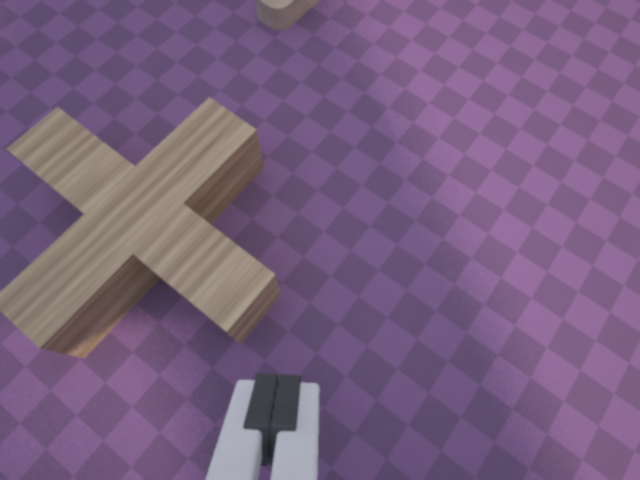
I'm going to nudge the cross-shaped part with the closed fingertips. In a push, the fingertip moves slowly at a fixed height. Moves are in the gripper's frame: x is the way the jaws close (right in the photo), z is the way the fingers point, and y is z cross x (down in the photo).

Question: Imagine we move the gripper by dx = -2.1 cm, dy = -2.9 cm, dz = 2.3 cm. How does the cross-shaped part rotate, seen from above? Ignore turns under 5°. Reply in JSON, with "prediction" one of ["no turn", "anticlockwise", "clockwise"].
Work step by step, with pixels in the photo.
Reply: The push goes from (278, 391) to (222, 267).
In the photo, it goes mostly up.
The center of mass is at (148, 224). Projected to the push's height, it's at (140, 215).
The push's line passes right of the center of mass.
Pushing up, right of the center of mass, turns it counterclockwise.
Answer: {"prediction": "anticlockwise"}
